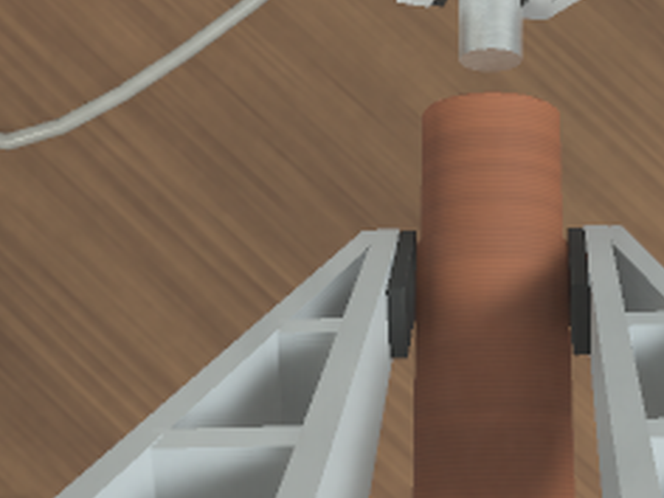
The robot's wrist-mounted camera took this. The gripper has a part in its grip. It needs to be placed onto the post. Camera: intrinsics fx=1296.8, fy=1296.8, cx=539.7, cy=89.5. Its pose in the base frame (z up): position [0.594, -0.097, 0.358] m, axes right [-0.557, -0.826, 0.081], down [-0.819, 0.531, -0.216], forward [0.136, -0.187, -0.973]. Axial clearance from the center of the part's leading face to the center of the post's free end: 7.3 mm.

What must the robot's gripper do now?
It's lined up and straight, so push it straight on.

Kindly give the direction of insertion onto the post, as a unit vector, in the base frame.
[0.83, -0.55, -0.14]

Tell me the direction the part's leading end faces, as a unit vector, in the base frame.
[0.83, -0.55, -0.14]

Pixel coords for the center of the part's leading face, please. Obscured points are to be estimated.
(491, 114)

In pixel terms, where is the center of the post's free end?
(490, 60)

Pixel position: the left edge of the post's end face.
(459, 60)

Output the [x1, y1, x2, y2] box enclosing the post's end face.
[459, 48, 521, 71]

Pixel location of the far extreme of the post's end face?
(490, 71)

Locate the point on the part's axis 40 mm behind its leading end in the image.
(493, 447)

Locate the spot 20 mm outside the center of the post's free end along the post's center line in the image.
(491, 213)

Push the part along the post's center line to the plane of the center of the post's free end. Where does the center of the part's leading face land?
(490, 60)
